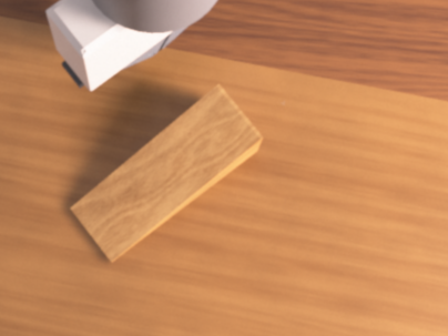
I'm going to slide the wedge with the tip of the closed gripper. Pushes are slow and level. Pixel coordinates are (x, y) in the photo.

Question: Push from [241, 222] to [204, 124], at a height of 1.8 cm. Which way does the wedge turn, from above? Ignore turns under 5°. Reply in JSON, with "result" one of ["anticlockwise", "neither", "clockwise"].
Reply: {"result": "anticlockwise"}
